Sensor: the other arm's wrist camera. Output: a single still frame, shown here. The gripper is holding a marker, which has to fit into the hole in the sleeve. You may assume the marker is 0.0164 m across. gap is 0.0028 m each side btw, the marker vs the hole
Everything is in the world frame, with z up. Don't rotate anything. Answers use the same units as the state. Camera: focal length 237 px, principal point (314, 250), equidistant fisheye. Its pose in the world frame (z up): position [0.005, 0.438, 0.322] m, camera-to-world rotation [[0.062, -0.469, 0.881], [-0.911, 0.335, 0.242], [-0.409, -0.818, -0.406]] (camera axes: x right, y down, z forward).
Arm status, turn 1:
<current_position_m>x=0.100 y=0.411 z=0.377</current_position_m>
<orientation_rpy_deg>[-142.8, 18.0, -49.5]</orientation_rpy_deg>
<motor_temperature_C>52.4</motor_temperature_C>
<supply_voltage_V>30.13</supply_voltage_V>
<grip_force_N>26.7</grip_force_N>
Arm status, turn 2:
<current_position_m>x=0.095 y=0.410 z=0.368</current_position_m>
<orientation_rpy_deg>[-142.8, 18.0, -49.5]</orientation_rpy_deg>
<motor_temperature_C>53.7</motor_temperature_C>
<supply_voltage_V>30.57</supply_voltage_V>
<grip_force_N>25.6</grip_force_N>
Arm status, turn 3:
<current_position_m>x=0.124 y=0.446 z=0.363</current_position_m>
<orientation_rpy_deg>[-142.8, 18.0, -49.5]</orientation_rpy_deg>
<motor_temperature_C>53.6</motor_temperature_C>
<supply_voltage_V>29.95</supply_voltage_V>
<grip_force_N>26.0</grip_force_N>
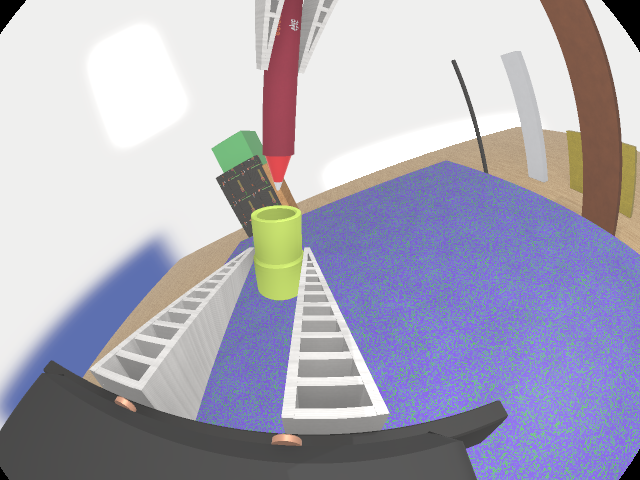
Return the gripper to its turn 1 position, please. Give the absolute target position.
x=0.100 y=0.411 z=0.377
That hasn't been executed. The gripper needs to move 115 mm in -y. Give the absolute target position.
x=0.124 y=0.331 z=0.363
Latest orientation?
[-142.8, 18.0, -49.5]
